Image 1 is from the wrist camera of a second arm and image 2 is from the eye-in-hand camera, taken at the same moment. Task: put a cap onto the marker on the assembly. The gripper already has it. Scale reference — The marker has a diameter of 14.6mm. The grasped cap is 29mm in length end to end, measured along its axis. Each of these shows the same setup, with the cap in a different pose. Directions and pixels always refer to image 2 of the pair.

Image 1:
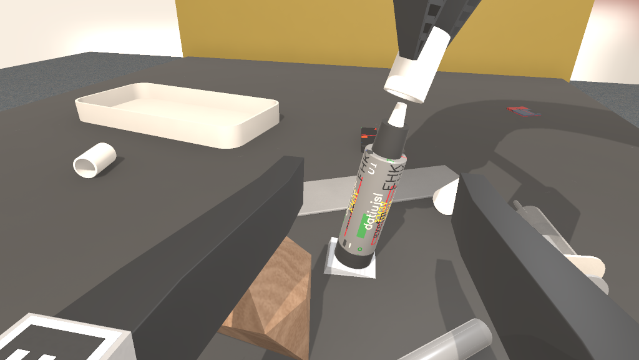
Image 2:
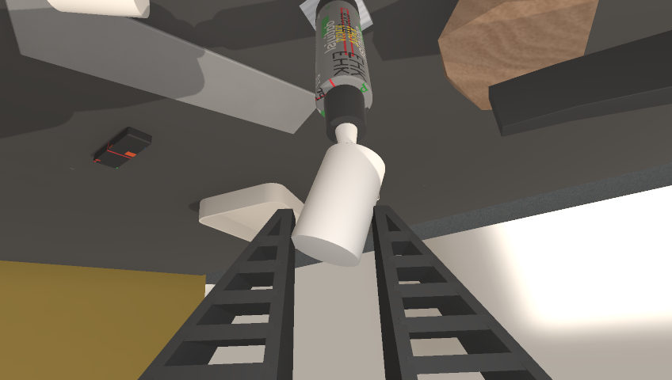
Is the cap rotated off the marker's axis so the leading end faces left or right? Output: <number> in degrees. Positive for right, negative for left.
20
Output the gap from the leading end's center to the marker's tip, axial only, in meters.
0.0038

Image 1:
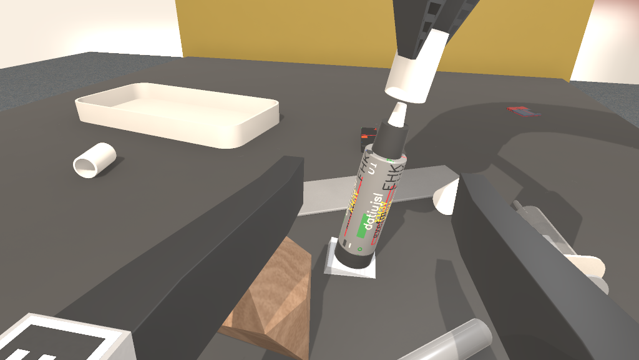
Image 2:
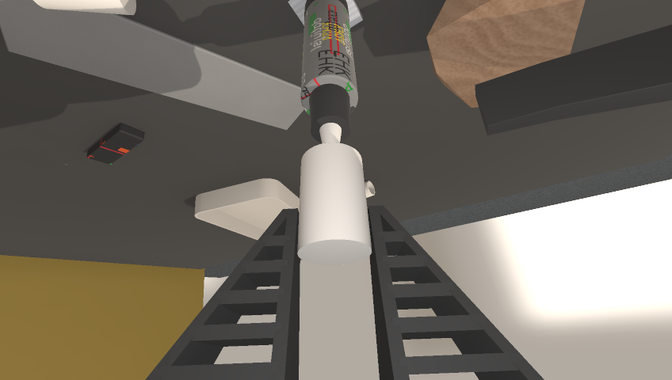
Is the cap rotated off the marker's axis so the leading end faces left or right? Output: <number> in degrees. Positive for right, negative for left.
0
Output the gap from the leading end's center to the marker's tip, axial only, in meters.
0.0035

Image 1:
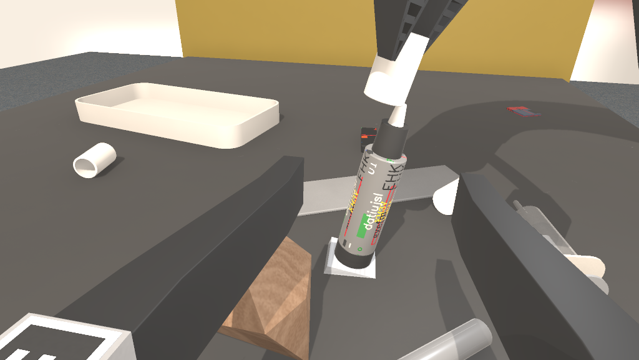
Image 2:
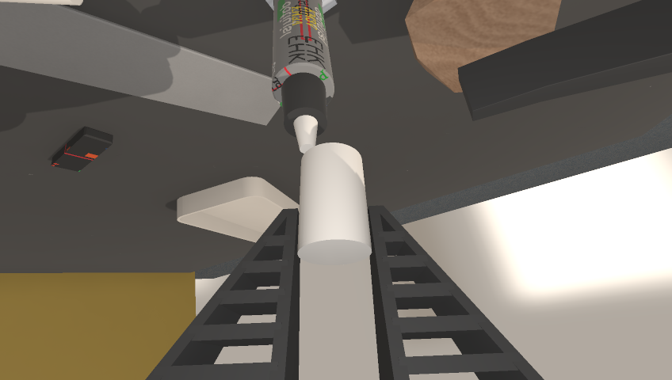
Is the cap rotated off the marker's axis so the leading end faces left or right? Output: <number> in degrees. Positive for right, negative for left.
4
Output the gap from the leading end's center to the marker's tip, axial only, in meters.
0.0008

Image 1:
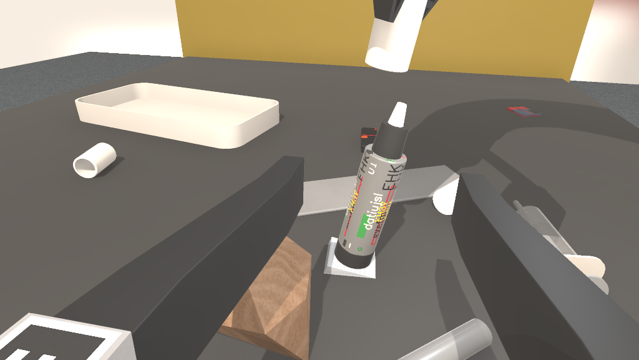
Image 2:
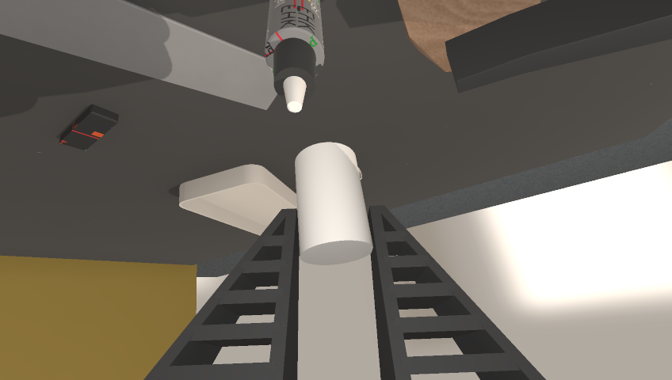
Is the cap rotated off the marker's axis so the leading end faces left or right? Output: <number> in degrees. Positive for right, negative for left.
-3
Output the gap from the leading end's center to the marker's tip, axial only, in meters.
0.0145
